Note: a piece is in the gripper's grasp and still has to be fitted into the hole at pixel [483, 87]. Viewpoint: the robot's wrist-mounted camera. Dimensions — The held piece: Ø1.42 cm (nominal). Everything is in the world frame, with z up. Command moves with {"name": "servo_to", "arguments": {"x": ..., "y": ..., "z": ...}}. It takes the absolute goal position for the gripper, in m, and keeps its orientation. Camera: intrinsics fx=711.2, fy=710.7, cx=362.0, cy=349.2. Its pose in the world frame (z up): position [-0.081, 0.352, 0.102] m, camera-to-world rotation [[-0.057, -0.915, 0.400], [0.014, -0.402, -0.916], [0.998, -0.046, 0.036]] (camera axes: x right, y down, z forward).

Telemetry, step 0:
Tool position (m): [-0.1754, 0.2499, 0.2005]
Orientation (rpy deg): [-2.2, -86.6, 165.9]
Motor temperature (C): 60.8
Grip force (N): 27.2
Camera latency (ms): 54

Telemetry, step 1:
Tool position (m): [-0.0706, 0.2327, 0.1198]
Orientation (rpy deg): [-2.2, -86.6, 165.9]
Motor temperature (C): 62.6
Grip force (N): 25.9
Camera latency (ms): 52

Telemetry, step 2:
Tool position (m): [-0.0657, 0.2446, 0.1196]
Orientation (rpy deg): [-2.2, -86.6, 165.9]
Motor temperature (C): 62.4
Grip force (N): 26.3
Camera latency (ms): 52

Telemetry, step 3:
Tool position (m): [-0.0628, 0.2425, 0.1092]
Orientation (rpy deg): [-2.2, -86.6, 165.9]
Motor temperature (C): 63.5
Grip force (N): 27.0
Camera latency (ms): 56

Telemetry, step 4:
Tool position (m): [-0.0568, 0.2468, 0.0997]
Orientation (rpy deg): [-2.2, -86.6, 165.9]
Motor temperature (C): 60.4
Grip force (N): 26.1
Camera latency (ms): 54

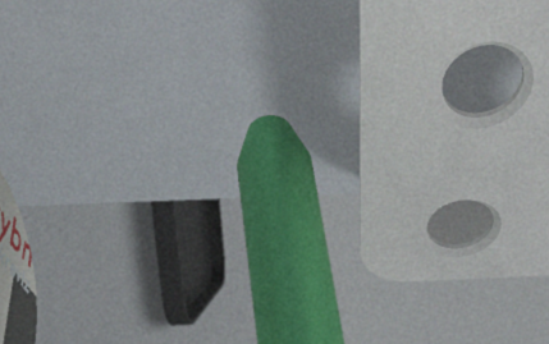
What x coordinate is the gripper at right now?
-0.0568 m

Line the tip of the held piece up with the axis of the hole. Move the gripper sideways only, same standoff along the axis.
{"name": "servo_to", "arguments": {"x": -0.0555, "y": 0.2531, "z": 0.1411}}

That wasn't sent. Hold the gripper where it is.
{"name": "servo_to", "arguments": {"x": -0.0568, "y": 0.2468, "z": 0.0997}}

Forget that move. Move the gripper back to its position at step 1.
{"name": "servo_to", "arguments": {"x": -0.0706, "y": 0.2327, "z": 0.1198}}
